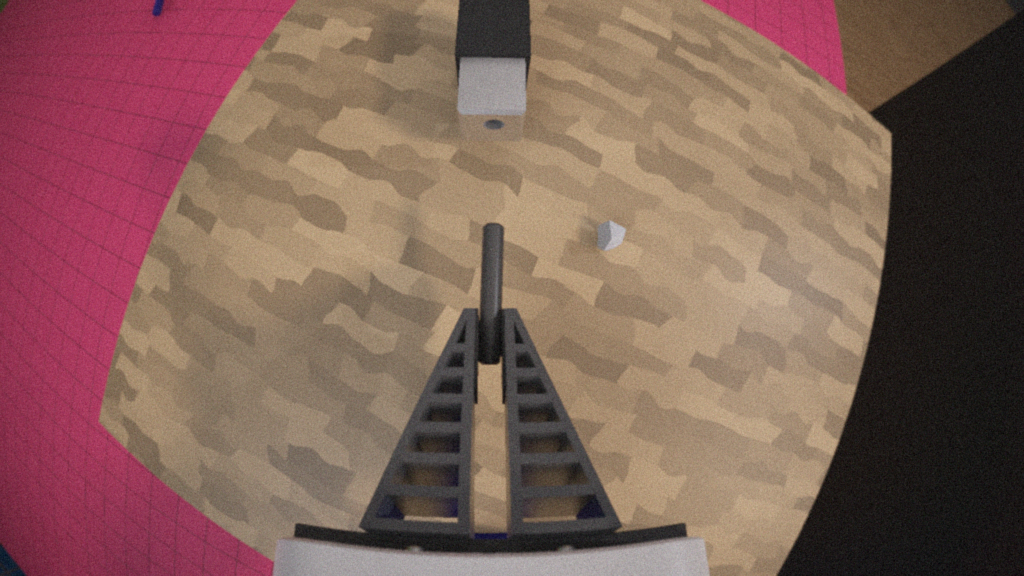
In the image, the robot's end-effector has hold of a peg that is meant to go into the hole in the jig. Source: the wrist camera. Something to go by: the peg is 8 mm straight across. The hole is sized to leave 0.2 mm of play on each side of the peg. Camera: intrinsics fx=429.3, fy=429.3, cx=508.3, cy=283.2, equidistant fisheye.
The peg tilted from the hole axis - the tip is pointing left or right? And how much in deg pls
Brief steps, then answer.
Tip at (493, 224)
50 mm back along its center line: (489, 362)
If it were straight, that would be at (492, 362)
The difference has a component of 3.5 px left
At about 2.83 px/mm, that's 3.5 / 2.83 = 1.2 mm
Its back end leans asin(1.2 / 50) = 1° that way, so its tip points right
Answer: Right, 1 degree
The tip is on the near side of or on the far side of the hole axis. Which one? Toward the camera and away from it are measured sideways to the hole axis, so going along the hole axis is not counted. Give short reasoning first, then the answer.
Tip at (493, 224), hole at (493, 124)
Gap along the axis ≈ 40.4 mm
Pushed straight in, it lands at (494, 126)
Its miss has a component of 2.0 px to the far side
Scale that way ≈ 1.17 px/mm
Offset = 2.0 / 1.17 = 1.7 mm
Answer: Far side
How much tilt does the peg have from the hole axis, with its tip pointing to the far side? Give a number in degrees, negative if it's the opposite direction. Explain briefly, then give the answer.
If it were straight, the peg would be seen about 75° from end-on
It's seen about 74° from end-on
Its back end leans 75 - 74 = 1° to the near side, so its tip points to the far side
Answer: +1
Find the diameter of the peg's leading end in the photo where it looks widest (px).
16 px
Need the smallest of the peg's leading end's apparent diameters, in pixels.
4 px
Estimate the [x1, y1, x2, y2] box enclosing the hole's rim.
[483, 119, 504, 129]
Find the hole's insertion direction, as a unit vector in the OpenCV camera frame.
[0.00, -0.99, 0.12]
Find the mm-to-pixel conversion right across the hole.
2.6
